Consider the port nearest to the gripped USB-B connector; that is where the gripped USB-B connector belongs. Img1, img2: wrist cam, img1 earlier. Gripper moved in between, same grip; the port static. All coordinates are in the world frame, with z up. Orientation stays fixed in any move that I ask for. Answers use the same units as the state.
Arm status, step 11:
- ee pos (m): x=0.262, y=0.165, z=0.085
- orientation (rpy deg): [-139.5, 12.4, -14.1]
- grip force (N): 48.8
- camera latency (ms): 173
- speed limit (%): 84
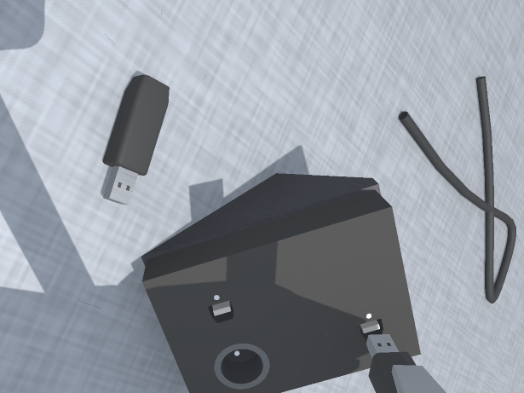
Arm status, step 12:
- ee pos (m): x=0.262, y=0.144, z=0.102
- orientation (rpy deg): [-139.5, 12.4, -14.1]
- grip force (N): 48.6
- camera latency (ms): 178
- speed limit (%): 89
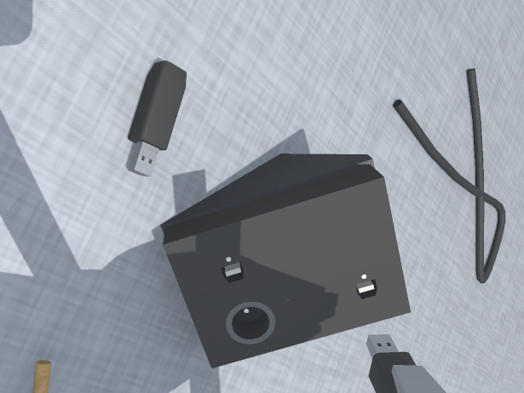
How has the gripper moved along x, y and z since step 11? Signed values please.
x=0.000, y=-0.021, z=0.017
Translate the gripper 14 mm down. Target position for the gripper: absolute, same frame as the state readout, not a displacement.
x=0.262, y=0.144, z=0.088
